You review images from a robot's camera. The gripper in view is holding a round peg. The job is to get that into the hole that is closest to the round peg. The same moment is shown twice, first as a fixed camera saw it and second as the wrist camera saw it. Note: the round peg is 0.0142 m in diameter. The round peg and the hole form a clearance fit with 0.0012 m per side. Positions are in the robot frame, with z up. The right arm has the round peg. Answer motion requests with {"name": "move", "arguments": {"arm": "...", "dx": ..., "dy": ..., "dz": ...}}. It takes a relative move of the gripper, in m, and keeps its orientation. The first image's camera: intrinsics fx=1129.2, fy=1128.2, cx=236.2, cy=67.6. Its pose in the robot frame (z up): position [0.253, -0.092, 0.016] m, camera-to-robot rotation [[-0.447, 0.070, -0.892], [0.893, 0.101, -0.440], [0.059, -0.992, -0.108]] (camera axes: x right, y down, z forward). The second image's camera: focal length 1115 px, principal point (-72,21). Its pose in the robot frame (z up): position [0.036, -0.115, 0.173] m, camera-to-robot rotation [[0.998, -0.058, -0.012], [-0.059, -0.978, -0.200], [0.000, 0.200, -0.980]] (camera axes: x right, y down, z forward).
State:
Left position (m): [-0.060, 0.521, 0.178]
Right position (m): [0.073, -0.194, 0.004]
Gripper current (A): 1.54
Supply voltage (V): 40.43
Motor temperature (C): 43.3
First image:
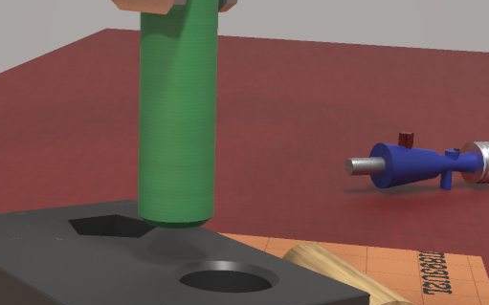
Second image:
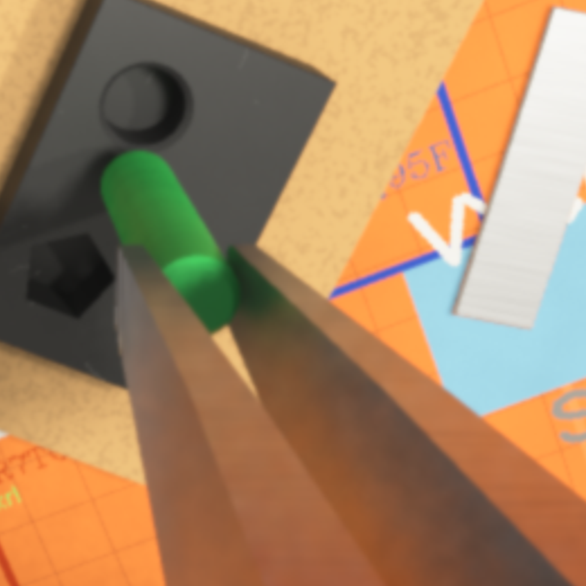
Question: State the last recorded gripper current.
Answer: 1.54 A
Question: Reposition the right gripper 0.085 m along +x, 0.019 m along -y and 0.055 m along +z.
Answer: {"name": "move", "arguments": {"arm": "right", "dx": 0.085, "dy": -0.019, "dz": 0.055}}
